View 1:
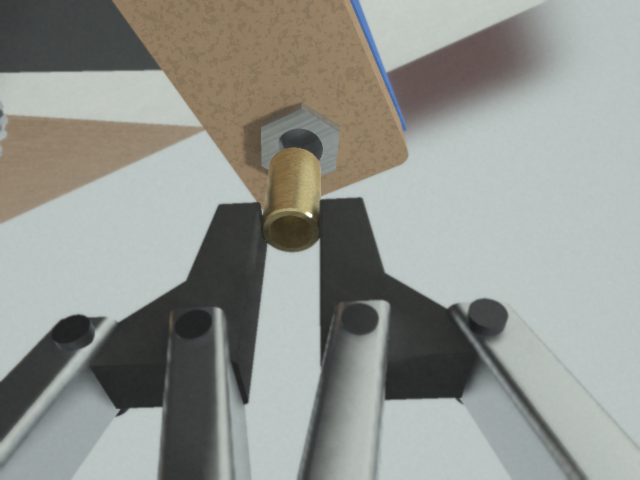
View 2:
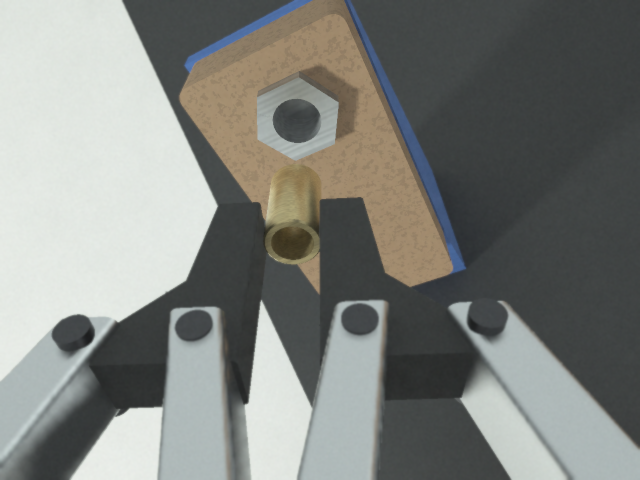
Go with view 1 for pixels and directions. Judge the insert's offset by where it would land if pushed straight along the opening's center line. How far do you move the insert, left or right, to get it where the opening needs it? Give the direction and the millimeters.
0.7 mm right
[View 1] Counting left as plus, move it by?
-0.7 mm
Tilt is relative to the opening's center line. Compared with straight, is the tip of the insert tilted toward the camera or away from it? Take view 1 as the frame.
The tip is tilted 2.1° toward the camera.
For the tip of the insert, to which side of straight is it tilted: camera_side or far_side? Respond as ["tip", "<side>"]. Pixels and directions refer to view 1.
["tip", "camera_side"]
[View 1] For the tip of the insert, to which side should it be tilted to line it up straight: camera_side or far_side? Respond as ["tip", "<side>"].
["tip", "far_side"]
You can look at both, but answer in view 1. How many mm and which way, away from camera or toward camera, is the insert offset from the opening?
5.3 mm toward the camera.
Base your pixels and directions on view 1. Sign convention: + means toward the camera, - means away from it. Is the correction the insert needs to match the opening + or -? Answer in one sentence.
The correction is -.
